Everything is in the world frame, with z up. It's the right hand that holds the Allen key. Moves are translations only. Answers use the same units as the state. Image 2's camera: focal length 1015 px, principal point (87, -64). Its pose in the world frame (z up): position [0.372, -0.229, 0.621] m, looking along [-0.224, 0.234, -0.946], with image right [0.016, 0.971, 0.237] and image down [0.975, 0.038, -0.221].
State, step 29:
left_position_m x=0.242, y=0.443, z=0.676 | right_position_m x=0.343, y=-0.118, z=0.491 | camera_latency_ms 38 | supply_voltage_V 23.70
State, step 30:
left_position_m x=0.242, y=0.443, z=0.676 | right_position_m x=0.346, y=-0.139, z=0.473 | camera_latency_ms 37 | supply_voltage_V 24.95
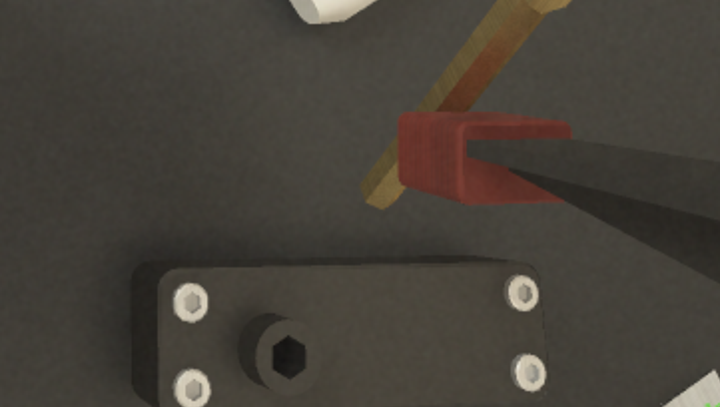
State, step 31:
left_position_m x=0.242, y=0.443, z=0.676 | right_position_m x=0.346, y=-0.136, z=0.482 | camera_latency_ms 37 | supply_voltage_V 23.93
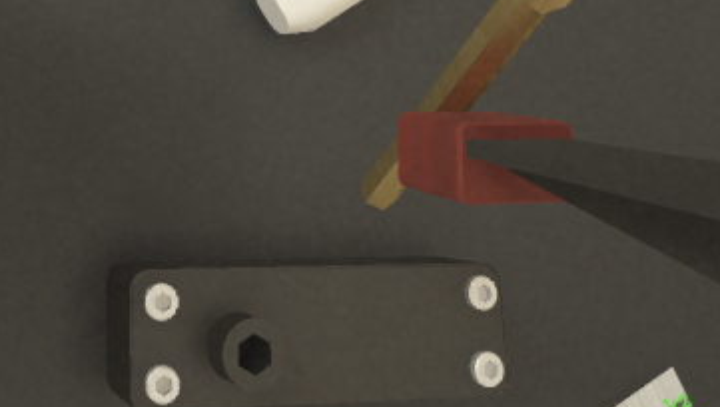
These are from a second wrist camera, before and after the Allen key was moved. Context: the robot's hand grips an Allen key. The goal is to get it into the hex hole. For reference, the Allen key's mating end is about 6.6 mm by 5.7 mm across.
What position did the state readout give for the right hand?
x=0.346, y=-0.136, z=0.482
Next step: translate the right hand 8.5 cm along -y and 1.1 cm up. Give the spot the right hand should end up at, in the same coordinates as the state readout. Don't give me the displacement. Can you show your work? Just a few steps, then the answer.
Now at x=0.346, y=-0.136, z=0.482
Move by x=0.000, y=-0.085, z=0.011
x: 0.346 + 0.000 = 0.346
y: -0.136 - 0.085 = -0.221
z: 0.482 + 0.011 = 0.493
Answer: x=0.346, y=-0.221, z=0.493
